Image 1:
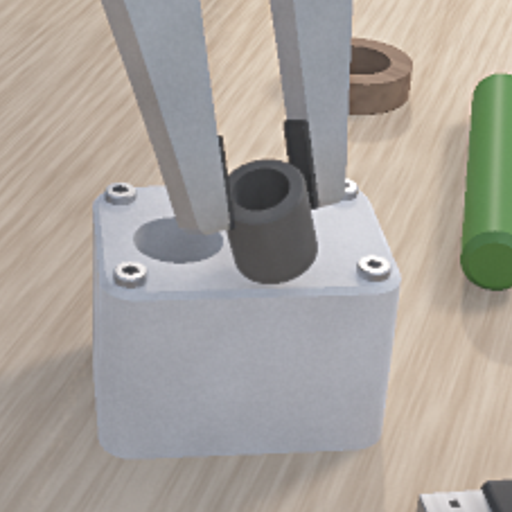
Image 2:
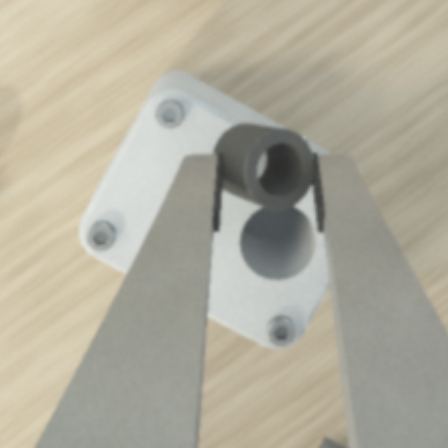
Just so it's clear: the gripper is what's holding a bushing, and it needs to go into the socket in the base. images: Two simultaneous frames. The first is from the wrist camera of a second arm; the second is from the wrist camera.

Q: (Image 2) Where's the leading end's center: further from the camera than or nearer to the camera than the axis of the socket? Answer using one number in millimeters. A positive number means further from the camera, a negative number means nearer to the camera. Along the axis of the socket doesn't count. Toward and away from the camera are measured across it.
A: -21
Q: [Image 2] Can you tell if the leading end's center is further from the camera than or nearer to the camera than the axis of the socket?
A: Nearer
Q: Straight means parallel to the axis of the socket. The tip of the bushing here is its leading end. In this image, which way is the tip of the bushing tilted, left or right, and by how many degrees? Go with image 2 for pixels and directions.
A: Left, 21 degrees
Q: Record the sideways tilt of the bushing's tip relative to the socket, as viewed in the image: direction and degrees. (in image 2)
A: Left, 21°
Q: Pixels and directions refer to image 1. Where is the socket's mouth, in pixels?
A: (178, 239)
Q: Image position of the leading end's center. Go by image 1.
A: (275, 251)
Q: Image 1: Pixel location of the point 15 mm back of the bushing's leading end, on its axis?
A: (262, 194)
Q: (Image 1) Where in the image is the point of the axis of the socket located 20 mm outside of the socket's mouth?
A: (181, 145)
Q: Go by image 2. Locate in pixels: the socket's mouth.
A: (278, 241)
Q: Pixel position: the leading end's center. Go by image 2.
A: (245, 159)
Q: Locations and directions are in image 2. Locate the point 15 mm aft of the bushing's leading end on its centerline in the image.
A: (277, 168)
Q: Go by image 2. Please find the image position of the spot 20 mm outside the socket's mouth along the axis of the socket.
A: (290, 278)
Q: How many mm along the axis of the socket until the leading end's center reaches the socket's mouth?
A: 5 mm
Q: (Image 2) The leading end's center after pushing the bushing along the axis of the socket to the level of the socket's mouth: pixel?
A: (243, 154)
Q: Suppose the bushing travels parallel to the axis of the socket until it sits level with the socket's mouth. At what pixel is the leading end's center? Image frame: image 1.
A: (274, 275)
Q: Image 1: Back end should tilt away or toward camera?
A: away
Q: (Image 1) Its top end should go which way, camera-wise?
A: Away from the camera.
